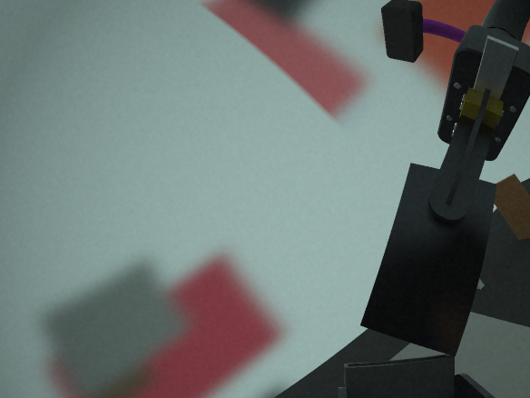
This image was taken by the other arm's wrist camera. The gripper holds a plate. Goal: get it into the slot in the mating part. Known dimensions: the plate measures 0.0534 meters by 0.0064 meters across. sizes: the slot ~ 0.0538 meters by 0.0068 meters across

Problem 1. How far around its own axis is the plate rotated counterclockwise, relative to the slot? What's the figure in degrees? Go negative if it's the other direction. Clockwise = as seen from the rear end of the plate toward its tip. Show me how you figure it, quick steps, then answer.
Across its tip, its midline runs from (361, 325) to (454, 355)
Matched to the slot, that would run from (360, 326) to (450, 352)
So it's rolled about 18° clockwise
So: -18
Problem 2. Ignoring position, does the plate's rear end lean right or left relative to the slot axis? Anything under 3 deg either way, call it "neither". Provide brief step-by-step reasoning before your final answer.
Tip at (407, 341)
50 mm back along its center line: (435, 251)
If it were straight, that would be at (402, 248)
The difference has a component of 32.5 px right
At about 1.81 px/mm, that's 32.5 / 1.81 = 18.0 mm
Its rear end leans asin(18.0 / 50) = 21° that way, so its tip points left
So: right
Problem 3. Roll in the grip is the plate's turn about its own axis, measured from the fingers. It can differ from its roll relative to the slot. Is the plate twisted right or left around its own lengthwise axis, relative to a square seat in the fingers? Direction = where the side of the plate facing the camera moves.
left
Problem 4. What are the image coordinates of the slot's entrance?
(400, 361)
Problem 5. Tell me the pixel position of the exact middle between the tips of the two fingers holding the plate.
(439, 223)
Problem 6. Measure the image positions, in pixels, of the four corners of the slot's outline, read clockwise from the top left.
(347, 363), (445, 354), (451, 356), (348, 366)
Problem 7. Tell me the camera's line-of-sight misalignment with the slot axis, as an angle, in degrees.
77 deg
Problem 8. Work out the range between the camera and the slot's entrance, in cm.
14.1 cm
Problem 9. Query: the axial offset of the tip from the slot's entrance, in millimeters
9.9 mm
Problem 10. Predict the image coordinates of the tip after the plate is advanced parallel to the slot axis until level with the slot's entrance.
(407, 359)
